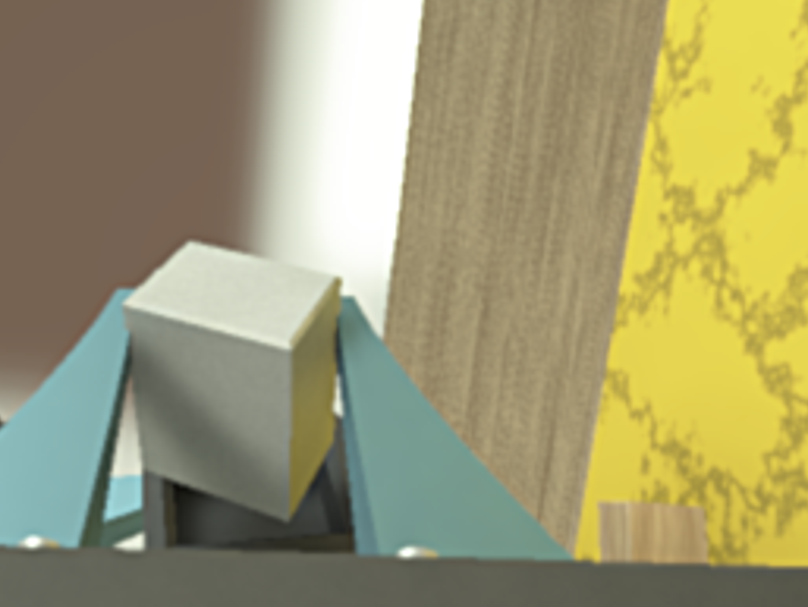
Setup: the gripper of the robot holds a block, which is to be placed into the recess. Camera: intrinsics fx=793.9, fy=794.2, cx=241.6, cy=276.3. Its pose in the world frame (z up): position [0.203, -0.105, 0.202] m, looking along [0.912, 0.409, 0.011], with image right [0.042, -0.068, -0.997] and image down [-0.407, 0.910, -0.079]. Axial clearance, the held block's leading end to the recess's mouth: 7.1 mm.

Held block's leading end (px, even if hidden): (239, 457)
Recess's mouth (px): (253, 481)
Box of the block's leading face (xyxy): [148, 404, 327, 519]
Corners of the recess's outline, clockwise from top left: (169, 443), (320, 432), (347, 524), (176, 538)
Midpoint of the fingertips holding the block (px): (236, 304)
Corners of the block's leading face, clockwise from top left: (200, 404), (327, 444), (286, 519), (148, 469)
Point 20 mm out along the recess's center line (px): (258, 401)
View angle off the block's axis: 45 degrees
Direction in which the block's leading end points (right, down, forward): [0.02, 0.85, 0.53]
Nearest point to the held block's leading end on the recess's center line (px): (255, 454)
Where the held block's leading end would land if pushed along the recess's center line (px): (238, 484)
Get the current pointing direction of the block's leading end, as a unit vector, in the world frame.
[0.14, 0.99, -0.08]
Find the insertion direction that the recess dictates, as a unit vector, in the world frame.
[0.16, 0.99, -0.03]
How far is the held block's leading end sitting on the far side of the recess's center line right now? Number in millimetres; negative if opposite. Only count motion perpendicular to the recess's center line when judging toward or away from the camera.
-1
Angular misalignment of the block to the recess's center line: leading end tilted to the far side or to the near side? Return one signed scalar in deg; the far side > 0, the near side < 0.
-1
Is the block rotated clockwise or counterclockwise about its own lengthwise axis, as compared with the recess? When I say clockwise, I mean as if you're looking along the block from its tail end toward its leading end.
Clockwise
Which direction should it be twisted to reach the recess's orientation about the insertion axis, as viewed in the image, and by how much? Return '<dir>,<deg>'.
counterclockwise,33
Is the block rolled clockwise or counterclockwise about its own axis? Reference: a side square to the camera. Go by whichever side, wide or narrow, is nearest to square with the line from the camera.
Clockwise
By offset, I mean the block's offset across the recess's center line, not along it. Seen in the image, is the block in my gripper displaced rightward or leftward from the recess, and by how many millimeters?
Leftward, 3 mm
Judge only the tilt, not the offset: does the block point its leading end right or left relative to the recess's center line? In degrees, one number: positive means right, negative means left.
3
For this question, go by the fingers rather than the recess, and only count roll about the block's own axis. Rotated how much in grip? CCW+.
-25°
